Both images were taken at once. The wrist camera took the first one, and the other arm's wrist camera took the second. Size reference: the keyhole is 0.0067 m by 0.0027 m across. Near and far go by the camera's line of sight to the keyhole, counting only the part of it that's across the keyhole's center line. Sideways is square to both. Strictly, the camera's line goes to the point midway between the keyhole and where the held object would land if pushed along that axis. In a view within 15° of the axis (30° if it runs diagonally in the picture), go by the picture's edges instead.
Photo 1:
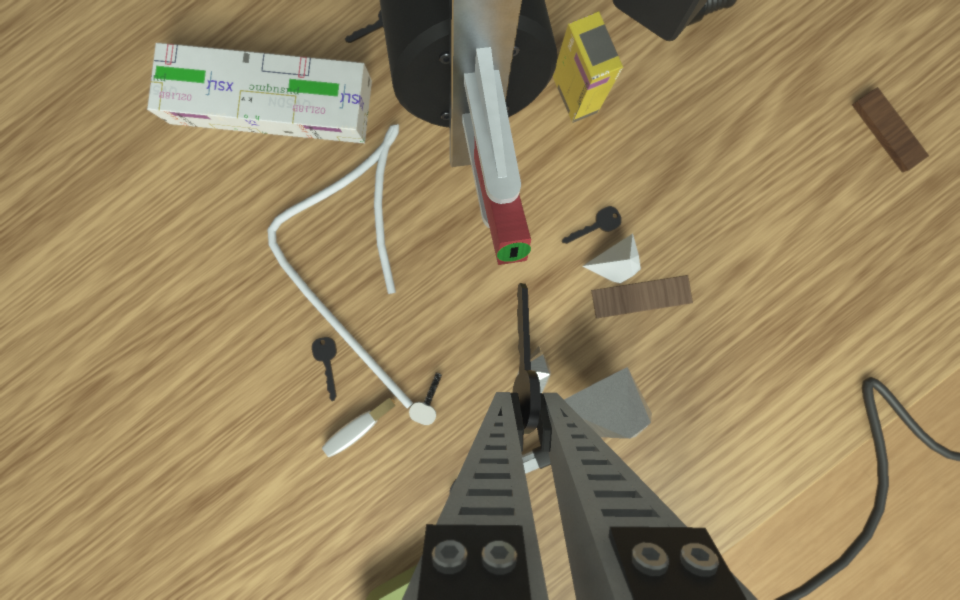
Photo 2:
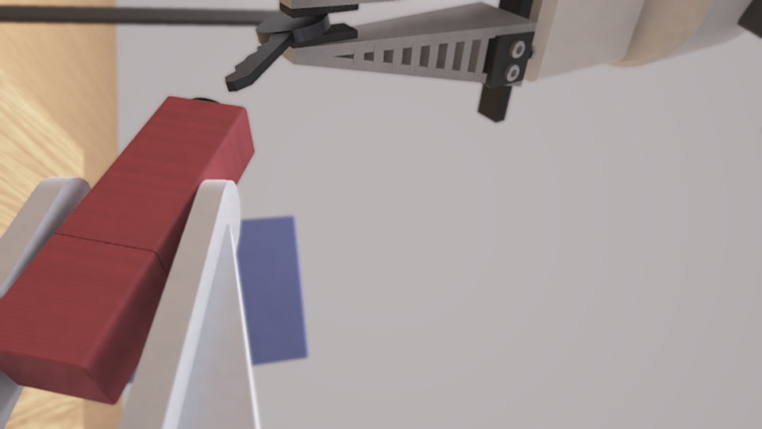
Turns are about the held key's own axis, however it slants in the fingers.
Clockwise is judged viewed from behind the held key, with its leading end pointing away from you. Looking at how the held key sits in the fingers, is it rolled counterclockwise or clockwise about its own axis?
Clockwise
